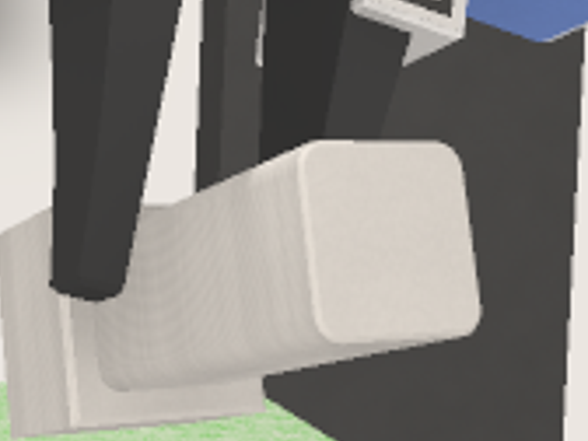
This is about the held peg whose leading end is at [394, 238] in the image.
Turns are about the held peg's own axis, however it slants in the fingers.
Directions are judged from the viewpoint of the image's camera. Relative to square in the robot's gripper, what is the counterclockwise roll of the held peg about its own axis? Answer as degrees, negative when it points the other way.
15
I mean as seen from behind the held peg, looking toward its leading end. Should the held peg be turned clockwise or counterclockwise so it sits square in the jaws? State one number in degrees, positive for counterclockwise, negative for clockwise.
15
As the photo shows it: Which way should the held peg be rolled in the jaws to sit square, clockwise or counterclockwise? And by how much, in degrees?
clockwise, 15°
